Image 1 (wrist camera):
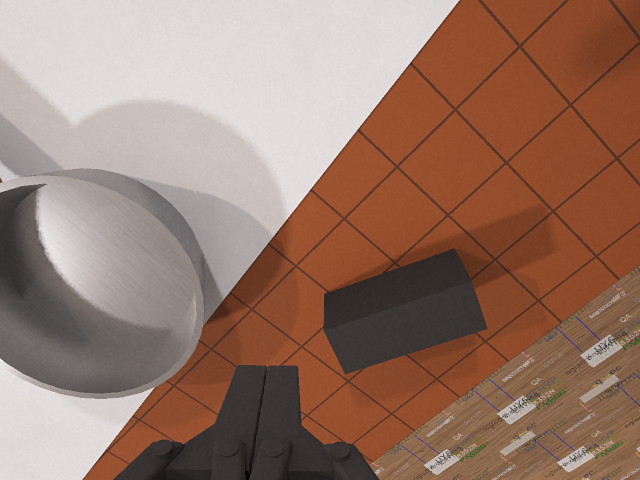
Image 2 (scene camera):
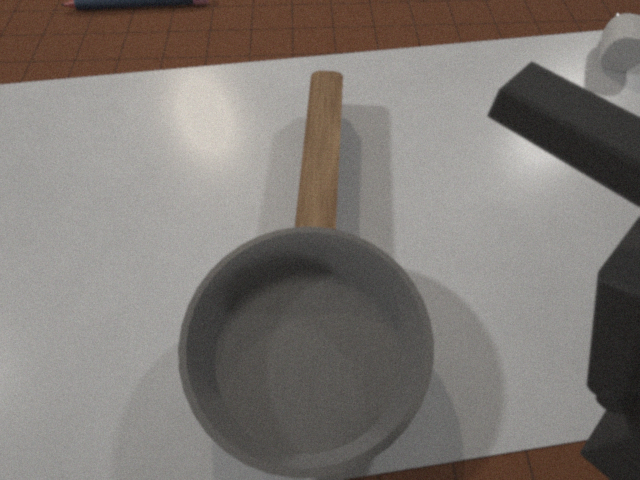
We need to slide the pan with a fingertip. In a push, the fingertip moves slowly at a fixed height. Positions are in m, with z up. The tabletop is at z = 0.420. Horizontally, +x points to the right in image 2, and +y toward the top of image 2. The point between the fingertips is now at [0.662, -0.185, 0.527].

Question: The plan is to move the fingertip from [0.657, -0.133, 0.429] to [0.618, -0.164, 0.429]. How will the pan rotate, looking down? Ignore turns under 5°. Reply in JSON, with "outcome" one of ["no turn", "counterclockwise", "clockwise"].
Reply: {"outcome": "clockwise"}
